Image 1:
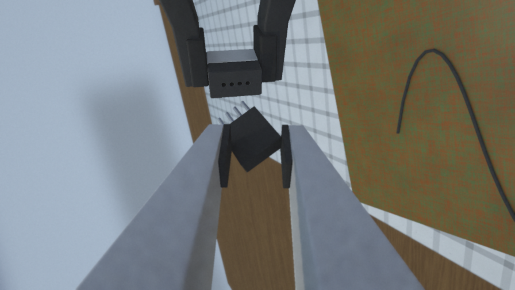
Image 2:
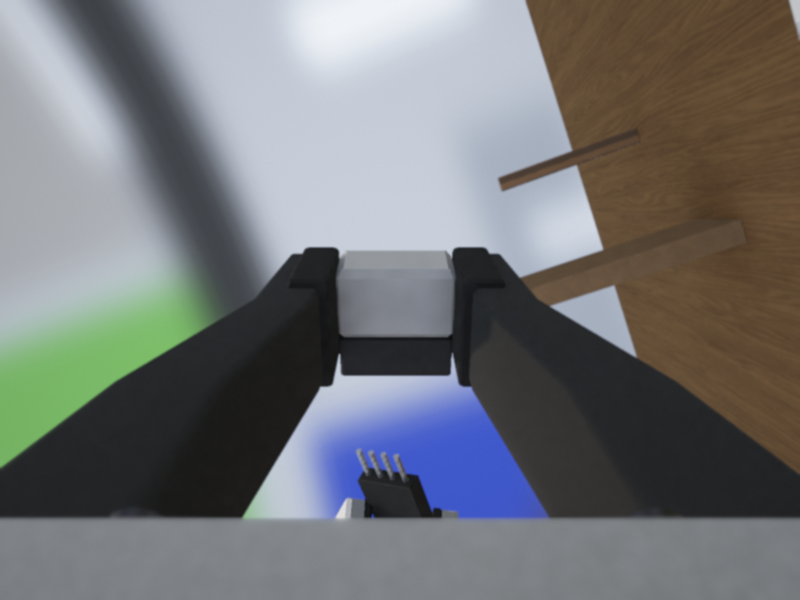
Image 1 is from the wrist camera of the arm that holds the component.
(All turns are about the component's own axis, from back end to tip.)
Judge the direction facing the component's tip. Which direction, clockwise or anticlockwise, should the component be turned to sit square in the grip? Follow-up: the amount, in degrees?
26 deg anticlockwise

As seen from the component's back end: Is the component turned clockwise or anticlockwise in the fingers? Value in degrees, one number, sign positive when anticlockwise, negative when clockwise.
26
